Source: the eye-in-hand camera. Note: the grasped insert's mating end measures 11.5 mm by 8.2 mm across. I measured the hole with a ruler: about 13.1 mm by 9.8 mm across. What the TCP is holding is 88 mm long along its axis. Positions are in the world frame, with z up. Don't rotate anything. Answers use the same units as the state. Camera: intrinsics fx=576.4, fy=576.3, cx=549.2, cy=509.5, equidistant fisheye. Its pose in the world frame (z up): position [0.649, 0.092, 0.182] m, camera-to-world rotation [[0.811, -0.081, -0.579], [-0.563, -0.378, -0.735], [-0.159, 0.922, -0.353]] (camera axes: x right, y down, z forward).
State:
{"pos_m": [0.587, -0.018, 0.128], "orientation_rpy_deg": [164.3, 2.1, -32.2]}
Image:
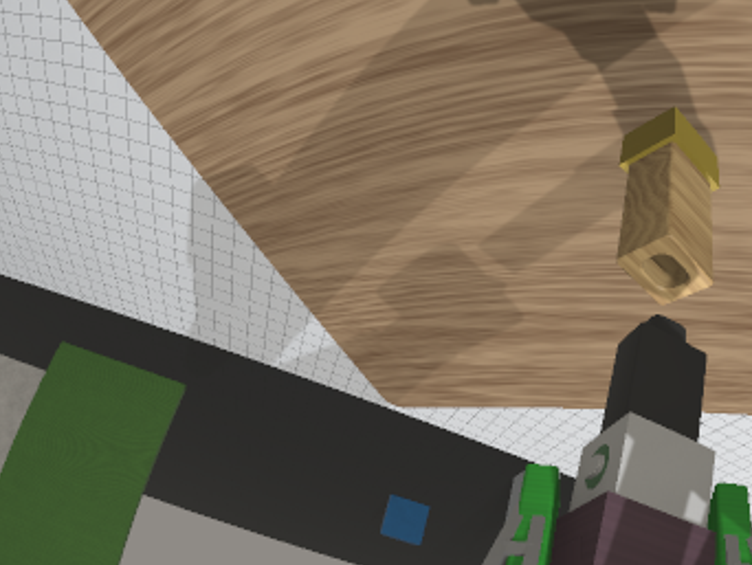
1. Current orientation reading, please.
[164.3, 2.1, -32.2]
